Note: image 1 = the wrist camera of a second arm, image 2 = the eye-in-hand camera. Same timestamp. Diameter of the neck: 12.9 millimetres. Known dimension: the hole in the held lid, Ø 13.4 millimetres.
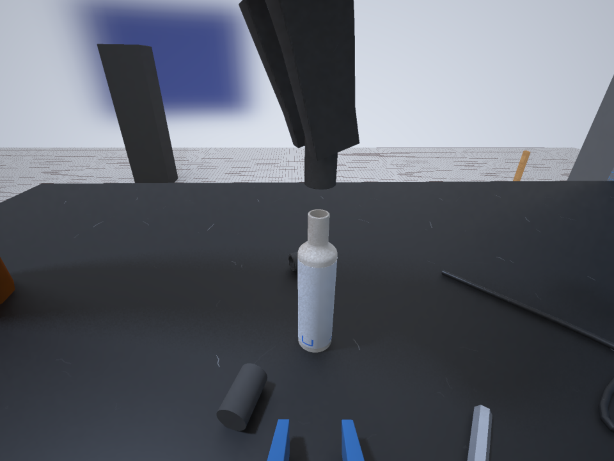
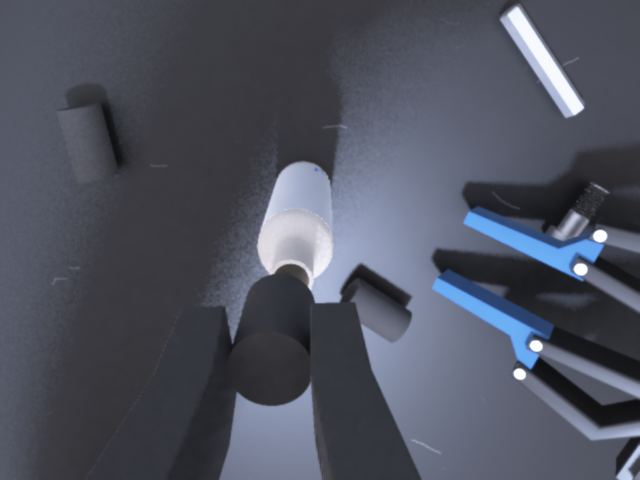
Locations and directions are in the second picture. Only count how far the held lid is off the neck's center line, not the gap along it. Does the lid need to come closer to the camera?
No.
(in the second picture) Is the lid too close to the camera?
Yes.
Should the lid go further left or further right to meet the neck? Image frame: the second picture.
right
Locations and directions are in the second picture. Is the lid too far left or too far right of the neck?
left
